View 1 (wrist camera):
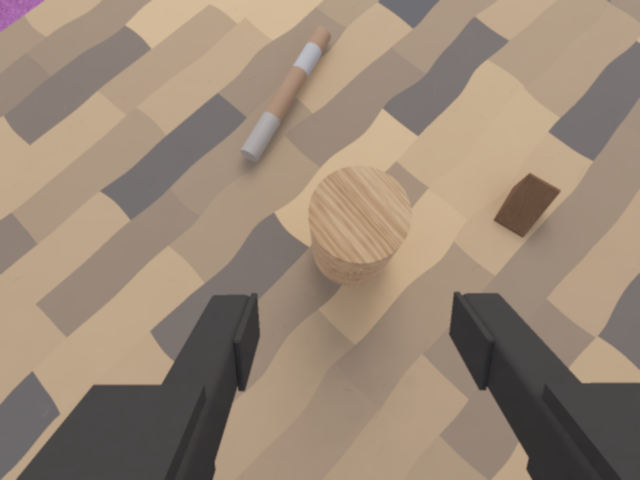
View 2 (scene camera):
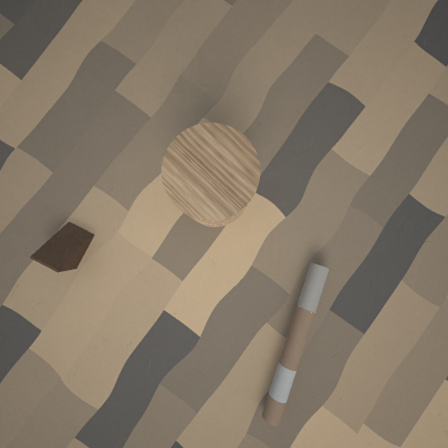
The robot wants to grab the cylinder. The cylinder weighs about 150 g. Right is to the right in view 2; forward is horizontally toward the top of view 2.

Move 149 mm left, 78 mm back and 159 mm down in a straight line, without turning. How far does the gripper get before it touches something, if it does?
All the way
